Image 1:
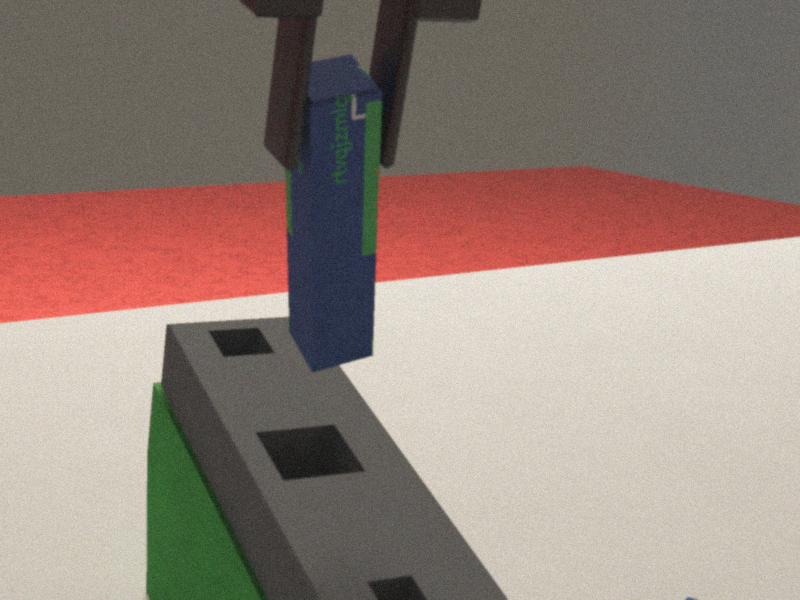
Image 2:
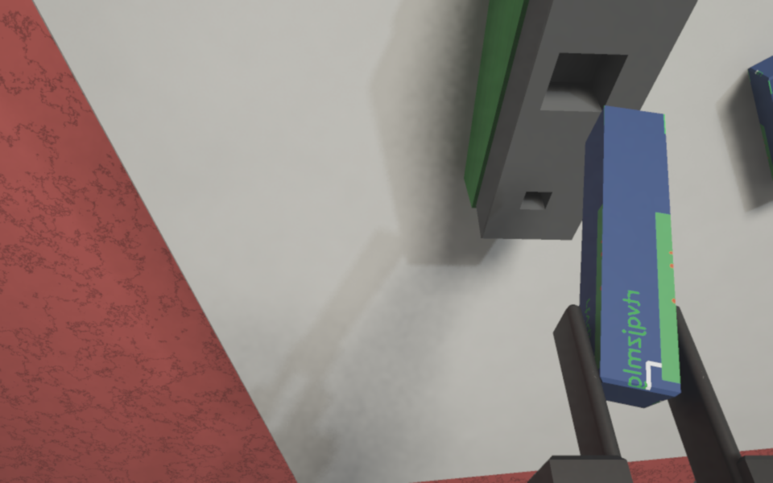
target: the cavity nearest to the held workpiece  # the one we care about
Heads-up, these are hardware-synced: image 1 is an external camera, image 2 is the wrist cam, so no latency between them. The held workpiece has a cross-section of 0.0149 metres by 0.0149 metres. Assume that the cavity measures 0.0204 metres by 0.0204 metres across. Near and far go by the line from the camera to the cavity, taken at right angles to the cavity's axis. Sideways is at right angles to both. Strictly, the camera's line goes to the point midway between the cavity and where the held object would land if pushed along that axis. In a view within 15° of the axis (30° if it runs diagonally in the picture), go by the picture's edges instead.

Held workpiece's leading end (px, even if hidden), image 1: [330, 346]
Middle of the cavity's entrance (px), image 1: [309, 451]
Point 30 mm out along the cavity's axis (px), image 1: [326, 340]
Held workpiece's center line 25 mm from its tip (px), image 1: [331, 262]
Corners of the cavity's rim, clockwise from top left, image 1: [255, 432], [334, 424], [365, 471], [283, 480]
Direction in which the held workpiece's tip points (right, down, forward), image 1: [-0.04, 0.75, 0.66]
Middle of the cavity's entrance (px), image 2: [582, 83]
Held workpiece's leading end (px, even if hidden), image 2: [622, 126]
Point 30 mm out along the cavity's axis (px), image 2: [608, 149]
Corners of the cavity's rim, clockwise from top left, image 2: [559, 52], [628, 54], [602, 111], [540, 110]
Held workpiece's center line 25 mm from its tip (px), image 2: [623, 204]
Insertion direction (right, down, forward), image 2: [0.00, -0.79, 0.62]
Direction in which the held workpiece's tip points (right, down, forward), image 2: [0.21, -0.87, 0.45]
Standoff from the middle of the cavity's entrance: 25.8 mm
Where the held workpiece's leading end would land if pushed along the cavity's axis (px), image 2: [597, 71]
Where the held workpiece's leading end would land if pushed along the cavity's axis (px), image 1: [316, 440]
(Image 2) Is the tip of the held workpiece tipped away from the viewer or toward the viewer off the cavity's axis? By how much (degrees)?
2 degrees toward
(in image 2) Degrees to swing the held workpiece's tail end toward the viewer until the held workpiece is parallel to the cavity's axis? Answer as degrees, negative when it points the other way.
2
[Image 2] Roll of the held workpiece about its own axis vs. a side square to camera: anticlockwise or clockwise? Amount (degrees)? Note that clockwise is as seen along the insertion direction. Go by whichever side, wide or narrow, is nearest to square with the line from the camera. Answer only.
21 degrees clockwise
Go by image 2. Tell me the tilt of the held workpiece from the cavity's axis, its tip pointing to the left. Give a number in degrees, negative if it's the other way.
-16
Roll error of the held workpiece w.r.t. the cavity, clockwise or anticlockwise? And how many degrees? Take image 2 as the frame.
2 degrees anticlockwise
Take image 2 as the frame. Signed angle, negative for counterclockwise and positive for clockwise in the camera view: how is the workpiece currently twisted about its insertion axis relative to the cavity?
-2°
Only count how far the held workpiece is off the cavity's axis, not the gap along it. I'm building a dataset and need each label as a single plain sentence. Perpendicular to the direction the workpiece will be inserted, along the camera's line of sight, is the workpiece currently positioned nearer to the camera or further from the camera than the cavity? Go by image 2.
It is positioned nearer to the camera.
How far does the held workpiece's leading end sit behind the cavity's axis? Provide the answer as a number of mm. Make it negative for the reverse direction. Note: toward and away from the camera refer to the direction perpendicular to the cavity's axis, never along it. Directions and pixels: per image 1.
5.3
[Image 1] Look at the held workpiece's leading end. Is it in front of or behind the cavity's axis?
Behind
